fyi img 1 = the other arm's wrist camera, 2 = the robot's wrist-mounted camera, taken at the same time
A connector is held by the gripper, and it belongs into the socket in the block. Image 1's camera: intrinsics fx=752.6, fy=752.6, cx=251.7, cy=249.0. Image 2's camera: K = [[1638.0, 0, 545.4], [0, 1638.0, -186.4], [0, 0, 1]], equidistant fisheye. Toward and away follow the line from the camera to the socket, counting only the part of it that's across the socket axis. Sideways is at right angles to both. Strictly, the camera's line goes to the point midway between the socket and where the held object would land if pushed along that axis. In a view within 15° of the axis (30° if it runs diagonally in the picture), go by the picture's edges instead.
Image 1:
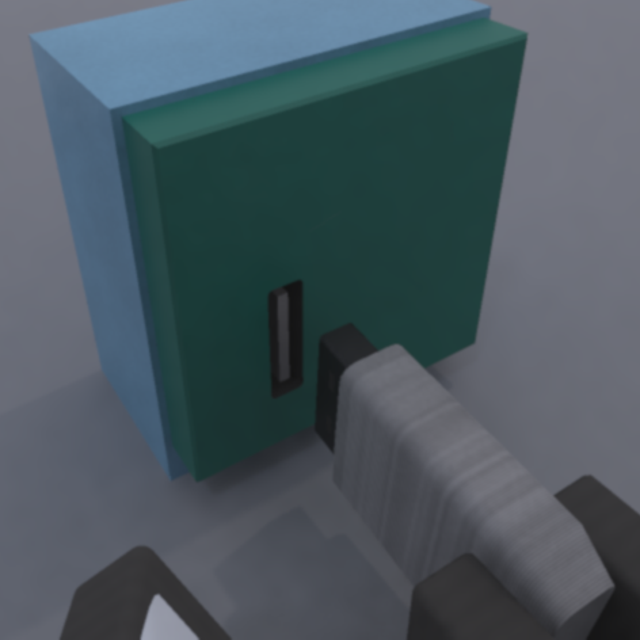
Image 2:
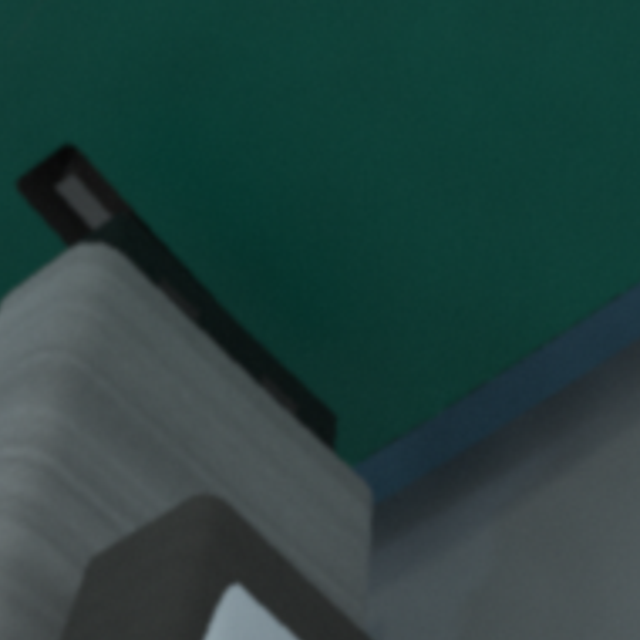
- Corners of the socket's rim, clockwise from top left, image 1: (267, 292), (302, 277), (303, 385), (271, 400)
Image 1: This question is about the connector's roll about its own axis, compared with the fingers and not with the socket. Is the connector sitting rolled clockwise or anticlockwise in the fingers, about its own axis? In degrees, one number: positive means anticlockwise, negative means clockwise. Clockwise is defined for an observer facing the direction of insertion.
1
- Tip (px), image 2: (204, 338)
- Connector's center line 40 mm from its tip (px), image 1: (526, 602)
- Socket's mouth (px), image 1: (286, 342)
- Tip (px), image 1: (331, 378)
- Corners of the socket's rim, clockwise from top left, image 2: (10, 183), (70, 138), (274, 360), (213, 400)
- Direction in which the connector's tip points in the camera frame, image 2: [-0.06, -0.28, 0.96]
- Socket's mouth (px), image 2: (143, 274)
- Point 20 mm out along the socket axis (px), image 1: (366, 425)
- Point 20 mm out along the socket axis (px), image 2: (81, 426)
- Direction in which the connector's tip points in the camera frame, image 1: [-0.50, -0.54, 0.68]
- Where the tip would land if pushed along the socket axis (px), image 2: (219, 290)
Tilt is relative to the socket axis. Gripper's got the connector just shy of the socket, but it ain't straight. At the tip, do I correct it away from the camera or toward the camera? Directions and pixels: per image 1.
Away
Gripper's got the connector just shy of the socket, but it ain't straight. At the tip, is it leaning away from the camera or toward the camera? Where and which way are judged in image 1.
Toward
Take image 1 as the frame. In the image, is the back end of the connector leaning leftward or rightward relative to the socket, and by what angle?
Leftward, 3°
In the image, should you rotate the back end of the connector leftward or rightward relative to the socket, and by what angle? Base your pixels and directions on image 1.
Rightward, 3°
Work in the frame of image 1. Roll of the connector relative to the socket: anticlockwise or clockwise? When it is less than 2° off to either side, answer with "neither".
neither
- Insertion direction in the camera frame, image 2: [-0.03, -0.22, 0.98]
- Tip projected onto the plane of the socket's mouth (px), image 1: (306, 353)
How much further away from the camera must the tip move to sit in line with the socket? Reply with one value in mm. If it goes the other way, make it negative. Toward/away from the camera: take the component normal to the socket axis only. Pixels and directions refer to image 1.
-5.6
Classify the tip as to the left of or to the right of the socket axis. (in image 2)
Right
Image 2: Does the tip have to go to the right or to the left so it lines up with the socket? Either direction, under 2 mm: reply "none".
Left
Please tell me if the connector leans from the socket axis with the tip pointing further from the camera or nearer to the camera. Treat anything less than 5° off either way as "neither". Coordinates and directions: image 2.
neither
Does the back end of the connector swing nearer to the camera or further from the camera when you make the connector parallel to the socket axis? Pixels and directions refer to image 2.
Nearer
